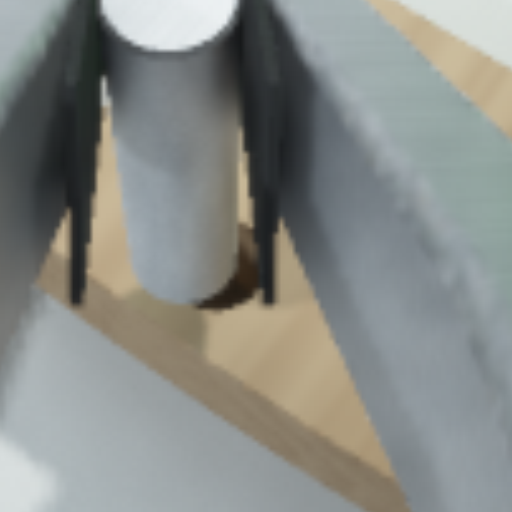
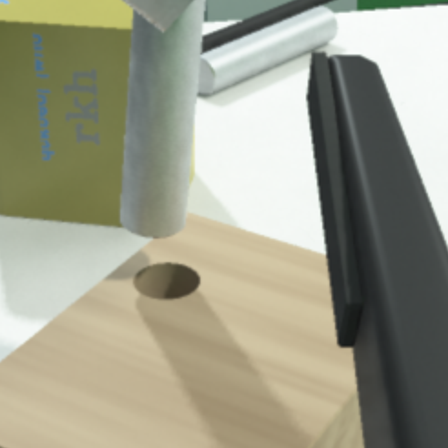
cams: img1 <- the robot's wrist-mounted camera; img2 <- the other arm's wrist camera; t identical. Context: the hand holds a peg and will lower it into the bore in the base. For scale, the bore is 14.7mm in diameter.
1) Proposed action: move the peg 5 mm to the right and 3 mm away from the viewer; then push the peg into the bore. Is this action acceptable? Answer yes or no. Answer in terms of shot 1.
No. Swing the peg's rear end 5 deg toward the viewer, pivoting on its tip. Then make that move, and guide it straight in.
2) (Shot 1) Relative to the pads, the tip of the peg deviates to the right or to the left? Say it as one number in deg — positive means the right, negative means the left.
2
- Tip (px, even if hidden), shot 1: (183, 257)
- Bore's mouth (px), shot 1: (216, 262)
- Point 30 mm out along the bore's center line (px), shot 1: (223, 199)
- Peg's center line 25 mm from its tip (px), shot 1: (179, 183)
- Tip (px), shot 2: (152, 223)
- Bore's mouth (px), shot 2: (166, 280)
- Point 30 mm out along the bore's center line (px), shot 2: (163, 159)
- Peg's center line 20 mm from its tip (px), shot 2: (158, 140)
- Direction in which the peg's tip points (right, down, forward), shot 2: [-0.08, 0.90, 0.42]
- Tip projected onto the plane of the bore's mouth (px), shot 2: (154, 269)
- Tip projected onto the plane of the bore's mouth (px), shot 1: (182, 279)
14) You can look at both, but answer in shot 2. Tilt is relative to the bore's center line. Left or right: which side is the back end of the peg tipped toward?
Right
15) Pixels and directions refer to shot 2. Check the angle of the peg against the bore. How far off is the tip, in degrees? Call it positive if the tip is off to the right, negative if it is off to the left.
-5°
